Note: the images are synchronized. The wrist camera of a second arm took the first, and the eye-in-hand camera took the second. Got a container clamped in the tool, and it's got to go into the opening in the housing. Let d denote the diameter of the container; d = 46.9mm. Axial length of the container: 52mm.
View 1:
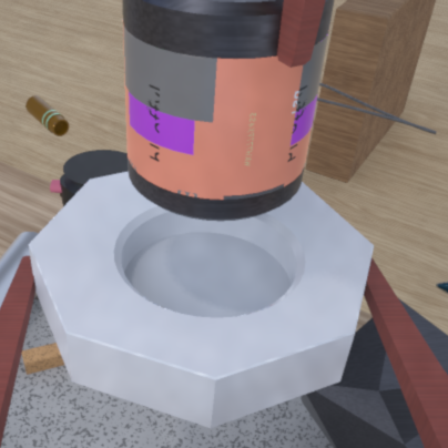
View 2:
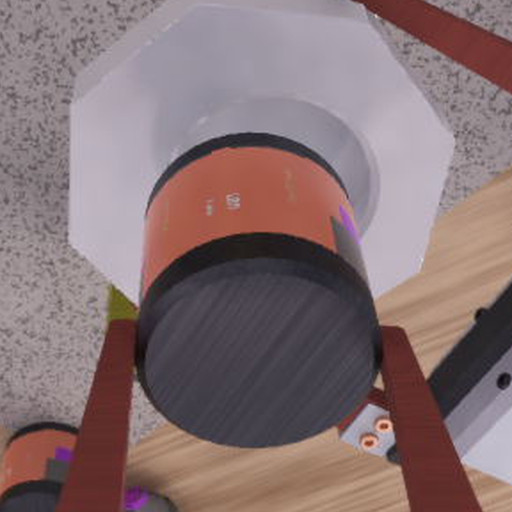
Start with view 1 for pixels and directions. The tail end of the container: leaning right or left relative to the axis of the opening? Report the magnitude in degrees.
0°
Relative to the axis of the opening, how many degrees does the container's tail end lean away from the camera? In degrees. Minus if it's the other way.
0
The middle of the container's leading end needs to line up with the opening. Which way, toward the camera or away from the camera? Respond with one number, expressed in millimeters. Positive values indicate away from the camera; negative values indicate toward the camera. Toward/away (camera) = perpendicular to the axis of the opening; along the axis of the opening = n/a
-8
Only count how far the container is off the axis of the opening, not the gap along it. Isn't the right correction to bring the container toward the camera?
Yes
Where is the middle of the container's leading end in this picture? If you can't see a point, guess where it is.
[214, 175]
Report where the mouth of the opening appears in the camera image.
[209, 251]
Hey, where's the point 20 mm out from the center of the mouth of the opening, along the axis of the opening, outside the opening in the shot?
[213, 191]
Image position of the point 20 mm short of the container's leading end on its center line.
[219, 106]
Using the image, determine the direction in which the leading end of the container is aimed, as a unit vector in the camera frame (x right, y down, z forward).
[-0.01, 0.77, 0.64]
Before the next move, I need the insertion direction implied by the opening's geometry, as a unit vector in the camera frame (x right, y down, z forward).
[-0.01, 0.77, 0.64]
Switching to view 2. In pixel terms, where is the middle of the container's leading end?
[248, 221]
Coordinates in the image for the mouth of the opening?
[271, 194]
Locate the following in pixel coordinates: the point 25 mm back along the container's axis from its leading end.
[253, 284]
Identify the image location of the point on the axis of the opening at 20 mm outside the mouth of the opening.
[276, 237]
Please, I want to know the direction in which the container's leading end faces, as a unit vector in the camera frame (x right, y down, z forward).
[-0.04, -0.62, 0.79]
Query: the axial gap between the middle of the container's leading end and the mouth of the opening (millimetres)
20 mm
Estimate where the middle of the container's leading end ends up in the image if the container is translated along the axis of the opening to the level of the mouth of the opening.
[244, 178]
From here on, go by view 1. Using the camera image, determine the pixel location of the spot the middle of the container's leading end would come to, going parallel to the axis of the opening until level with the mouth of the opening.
[209, 234]
